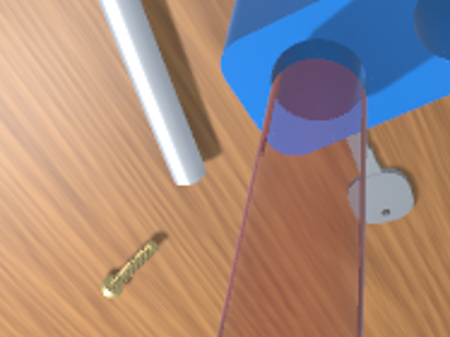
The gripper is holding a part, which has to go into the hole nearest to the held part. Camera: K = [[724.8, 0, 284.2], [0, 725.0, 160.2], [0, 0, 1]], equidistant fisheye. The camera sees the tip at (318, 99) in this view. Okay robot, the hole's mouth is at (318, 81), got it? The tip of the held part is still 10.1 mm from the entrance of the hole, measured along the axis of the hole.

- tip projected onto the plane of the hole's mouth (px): (318, 81)
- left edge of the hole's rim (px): (270, 80)

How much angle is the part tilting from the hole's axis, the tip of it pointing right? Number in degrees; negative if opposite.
+3

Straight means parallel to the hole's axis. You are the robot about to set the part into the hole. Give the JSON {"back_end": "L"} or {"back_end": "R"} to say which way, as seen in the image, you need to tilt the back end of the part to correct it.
{"back_end": "R"}
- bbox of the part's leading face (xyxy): [275, 61, 361, 135]
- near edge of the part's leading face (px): (318, 61)
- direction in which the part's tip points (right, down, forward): [0.10, -0.59, 0.80]
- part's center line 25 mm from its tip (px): (312, 152)

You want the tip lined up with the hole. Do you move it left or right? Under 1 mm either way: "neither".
neither
